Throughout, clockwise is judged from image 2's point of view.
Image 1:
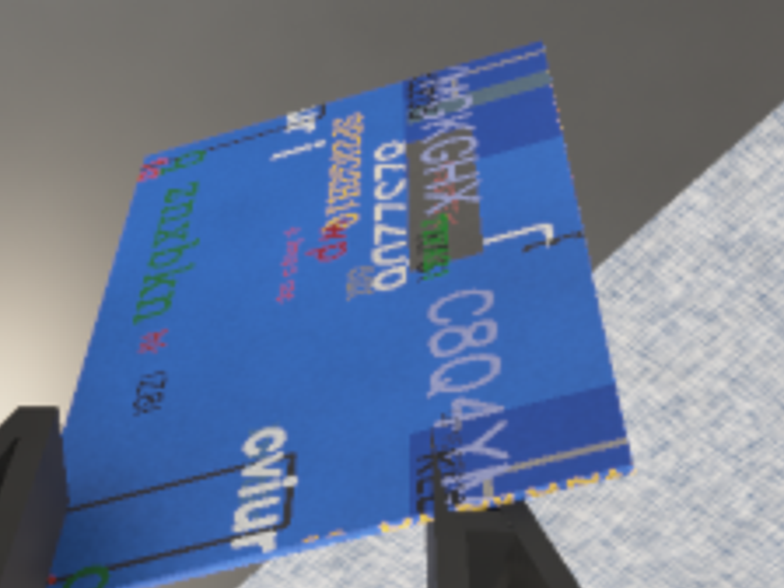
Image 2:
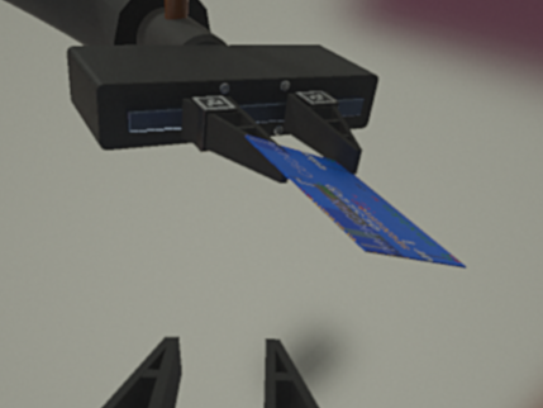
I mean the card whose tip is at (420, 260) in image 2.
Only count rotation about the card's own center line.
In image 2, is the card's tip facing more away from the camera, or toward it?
Toward
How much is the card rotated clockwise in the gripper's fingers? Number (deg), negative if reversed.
19
